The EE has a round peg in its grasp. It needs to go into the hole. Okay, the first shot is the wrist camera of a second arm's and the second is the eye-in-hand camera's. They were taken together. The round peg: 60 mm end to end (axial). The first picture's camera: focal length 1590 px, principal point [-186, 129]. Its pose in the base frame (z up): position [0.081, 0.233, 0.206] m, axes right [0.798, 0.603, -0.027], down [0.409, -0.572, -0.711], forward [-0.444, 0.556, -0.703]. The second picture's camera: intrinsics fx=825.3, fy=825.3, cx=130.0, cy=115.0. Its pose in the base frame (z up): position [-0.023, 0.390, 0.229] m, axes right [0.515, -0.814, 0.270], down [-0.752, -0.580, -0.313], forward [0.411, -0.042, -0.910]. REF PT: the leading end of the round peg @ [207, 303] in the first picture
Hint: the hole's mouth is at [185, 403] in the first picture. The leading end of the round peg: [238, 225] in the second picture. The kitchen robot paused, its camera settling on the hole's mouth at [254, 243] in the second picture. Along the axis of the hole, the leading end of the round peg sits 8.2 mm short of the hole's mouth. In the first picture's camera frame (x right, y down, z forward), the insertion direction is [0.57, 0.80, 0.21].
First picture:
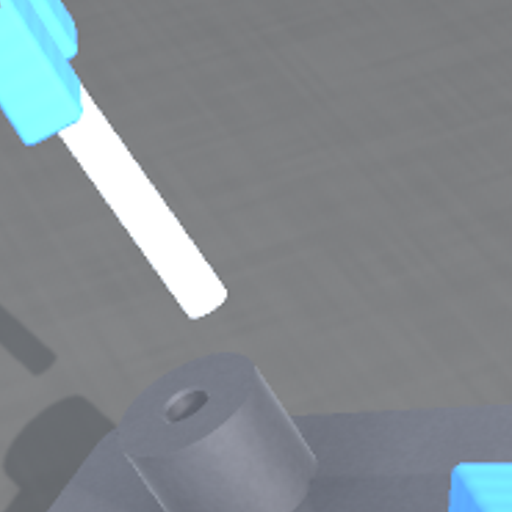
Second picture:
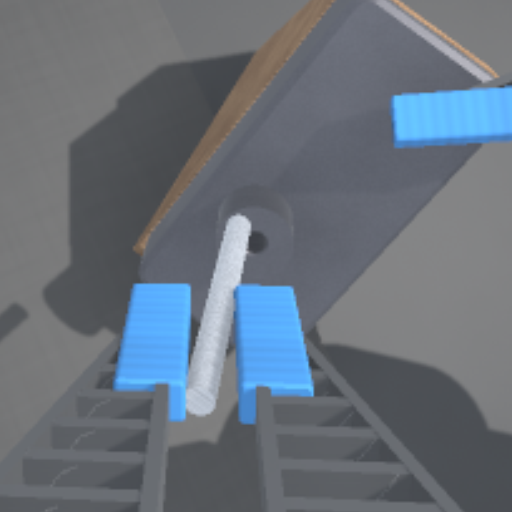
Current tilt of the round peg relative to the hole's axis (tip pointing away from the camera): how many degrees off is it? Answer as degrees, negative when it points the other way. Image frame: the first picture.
-4
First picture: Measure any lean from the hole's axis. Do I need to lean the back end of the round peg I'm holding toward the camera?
Yes.
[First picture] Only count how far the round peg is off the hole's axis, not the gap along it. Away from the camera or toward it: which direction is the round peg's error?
Away from the camera.
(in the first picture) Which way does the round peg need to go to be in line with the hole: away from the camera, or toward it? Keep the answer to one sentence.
It needs to go toward the camera.
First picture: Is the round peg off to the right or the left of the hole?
It's off to the right.
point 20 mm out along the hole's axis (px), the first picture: [92, 268]
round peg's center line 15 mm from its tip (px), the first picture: [134, 199]
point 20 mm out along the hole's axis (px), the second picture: [253, 285]
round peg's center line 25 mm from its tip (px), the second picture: [225, 284]
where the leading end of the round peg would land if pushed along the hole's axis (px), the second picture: [240, 210]
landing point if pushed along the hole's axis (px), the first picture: [244, 358]
